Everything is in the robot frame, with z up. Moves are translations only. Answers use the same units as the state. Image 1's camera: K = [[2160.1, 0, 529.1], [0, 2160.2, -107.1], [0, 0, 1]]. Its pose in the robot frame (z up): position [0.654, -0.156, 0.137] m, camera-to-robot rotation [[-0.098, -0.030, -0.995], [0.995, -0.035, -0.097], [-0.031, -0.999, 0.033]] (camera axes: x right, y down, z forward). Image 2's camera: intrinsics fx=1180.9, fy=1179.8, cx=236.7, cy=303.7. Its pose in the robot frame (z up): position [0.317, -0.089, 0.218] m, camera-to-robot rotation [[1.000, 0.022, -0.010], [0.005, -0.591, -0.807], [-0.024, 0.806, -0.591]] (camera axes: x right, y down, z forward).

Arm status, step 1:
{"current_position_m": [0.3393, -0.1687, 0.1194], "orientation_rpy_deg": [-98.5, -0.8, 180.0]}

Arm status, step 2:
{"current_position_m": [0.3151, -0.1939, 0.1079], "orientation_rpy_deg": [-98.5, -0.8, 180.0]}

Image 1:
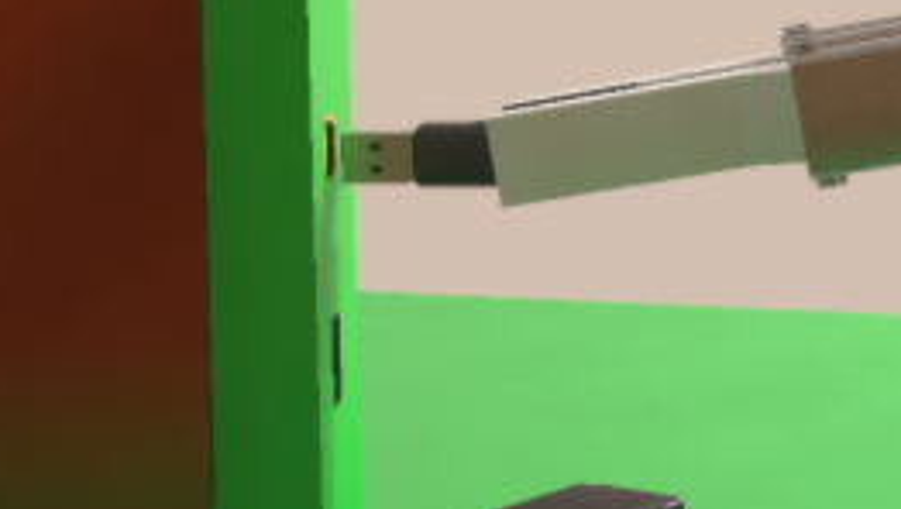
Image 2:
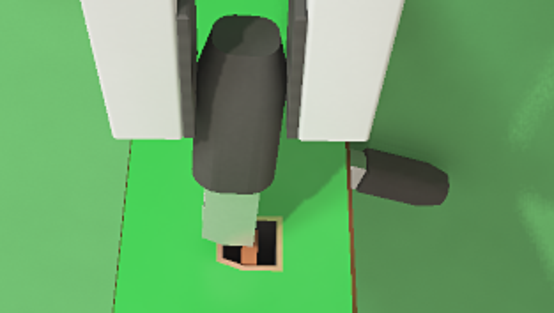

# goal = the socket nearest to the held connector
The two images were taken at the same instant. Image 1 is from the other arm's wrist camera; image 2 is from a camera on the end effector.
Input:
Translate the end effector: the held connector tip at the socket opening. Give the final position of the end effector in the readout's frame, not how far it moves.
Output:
[0.3183, -0.1958, 0.1097]
